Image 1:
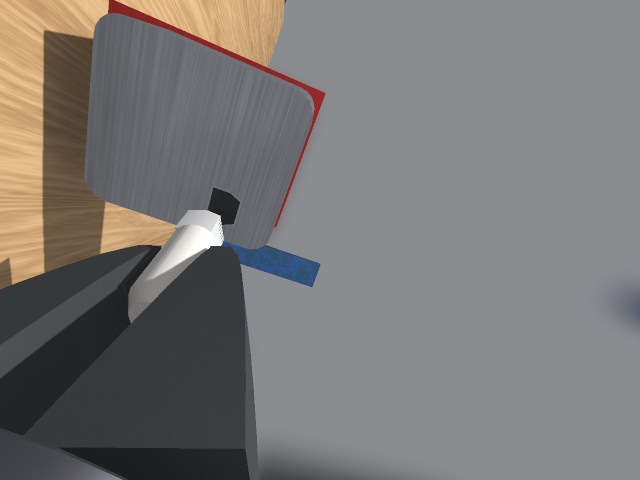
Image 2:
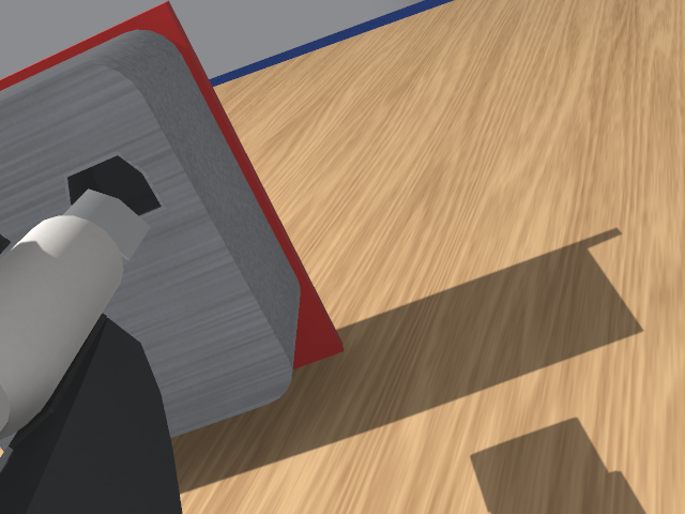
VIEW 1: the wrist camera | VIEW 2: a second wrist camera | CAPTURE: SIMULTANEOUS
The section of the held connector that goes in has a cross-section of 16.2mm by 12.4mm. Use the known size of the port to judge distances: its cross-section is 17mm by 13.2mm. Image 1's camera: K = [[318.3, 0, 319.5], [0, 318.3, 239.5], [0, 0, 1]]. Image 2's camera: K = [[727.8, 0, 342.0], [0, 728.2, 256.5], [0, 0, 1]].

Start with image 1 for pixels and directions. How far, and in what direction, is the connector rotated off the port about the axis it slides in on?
21 degrees counterclockwise

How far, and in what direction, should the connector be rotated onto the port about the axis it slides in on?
21 degrees clockwise

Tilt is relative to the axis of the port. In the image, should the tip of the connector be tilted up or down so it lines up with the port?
down

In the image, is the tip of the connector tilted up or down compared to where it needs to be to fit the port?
up

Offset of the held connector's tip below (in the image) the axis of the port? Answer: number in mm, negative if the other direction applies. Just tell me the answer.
+2

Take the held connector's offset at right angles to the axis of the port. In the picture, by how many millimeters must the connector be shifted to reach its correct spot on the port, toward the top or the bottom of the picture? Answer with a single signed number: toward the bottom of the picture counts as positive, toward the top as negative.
-2 mm
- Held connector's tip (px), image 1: [207, 227]
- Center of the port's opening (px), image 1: [223, 208]
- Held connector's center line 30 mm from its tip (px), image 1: [182, 268]
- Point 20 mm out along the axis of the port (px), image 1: [210, 226]
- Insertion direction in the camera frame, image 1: [0.00, -0.45, 0.89]
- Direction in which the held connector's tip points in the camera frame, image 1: [-0.03, -0.49, 0.87]
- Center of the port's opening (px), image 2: [109, 194]
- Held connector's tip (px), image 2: [96, 232]
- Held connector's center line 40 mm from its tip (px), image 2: [7, 342]
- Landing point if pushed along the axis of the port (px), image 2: [122, 195]
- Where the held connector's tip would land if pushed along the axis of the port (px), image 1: [219, 211]

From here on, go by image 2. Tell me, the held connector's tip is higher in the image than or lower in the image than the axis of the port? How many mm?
0 mm

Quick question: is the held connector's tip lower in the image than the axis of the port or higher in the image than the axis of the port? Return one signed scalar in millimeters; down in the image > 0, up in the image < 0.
0

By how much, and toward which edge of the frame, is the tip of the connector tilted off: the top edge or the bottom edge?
3° toward the bottom edge

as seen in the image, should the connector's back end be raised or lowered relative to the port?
it should be lowered.
